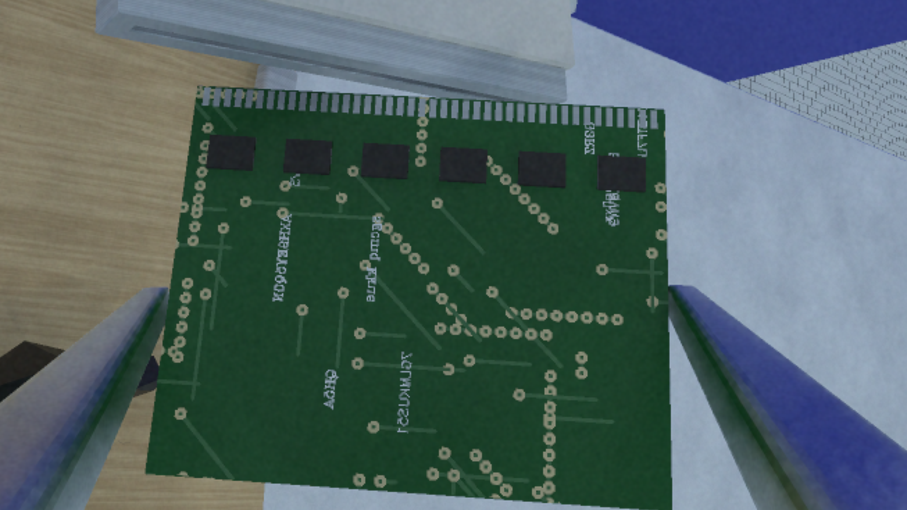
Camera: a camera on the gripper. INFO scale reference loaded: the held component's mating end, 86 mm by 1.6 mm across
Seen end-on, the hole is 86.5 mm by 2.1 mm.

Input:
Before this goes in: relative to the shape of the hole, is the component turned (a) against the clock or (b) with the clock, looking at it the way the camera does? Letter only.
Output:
a

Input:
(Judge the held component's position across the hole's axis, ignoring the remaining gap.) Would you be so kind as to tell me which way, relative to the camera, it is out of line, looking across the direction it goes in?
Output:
Away from the camera

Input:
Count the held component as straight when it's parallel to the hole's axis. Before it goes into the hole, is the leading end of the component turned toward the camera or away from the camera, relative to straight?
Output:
away

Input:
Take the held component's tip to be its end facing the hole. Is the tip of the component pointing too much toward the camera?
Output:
No

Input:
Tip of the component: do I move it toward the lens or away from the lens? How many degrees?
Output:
Toward the lens, 5°

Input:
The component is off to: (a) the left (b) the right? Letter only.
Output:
b

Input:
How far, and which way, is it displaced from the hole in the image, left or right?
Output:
12.4 mm right

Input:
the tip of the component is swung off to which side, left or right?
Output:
right

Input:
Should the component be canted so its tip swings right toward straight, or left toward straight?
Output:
Left

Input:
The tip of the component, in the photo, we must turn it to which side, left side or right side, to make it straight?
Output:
left
